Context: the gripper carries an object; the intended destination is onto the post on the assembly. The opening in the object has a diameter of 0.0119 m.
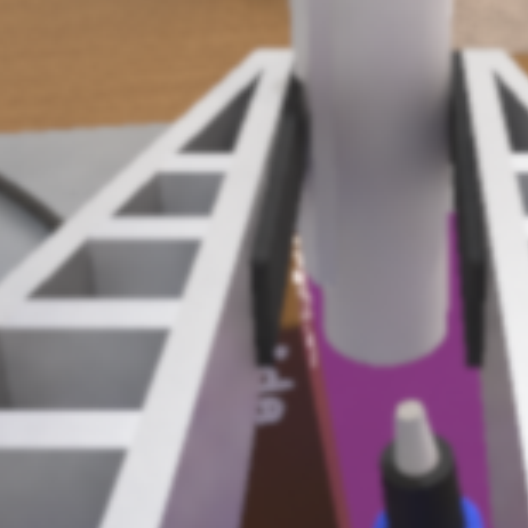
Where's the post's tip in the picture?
(409, 410)

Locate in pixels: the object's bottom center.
(385, 326)

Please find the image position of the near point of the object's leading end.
(390, 366)

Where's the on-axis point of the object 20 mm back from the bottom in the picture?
(384, 178)

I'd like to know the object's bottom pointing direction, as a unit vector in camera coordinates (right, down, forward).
[0.00, 0.92, 0.38]

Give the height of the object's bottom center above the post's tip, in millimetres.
12

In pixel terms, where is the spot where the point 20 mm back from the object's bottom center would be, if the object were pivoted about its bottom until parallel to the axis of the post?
(363, 179)

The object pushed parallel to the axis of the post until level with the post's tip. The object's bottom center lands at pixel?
(397, 405)

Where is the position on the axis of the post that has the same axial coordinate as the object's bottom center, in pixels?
(398, 331)

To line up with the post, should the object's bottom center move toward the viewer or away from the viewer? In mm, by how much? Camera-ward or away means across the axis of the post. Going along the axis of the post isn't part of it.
1 mm toward

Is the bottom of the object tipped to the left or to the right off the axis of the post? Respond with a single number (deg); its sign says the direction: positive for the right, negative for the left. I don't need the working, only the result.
-7

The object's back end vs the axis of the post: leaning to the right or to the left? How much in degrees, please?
7° right
